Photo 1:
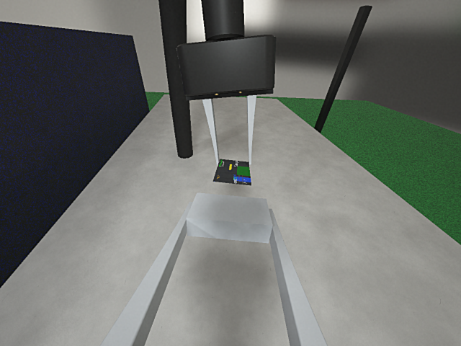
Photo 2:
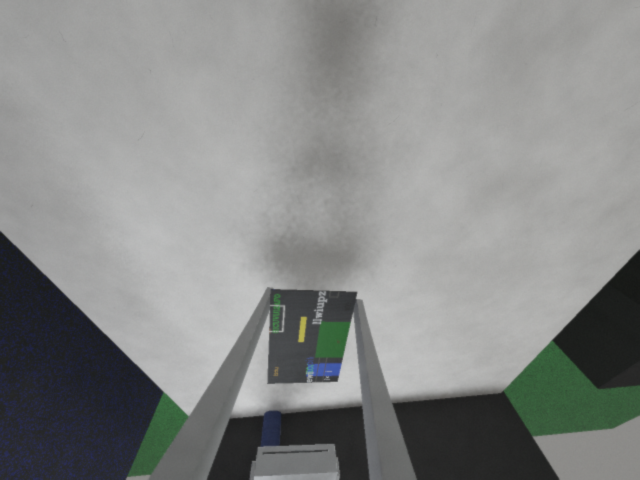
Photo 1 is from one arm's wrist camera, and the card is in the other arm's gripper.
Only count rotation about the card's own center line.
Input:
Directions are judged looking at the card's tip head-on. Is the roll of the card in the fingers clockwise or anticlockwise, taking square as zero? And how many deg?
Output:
Clockwise, 10 deg
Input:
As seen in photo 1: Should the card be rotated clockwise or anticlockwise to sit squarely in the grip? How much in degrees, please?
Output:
Anticlockwise, 10 deg
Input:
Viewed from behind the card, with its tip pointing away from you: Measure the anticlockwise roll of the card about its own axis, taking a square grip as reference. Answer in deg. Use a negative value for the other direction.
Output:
10
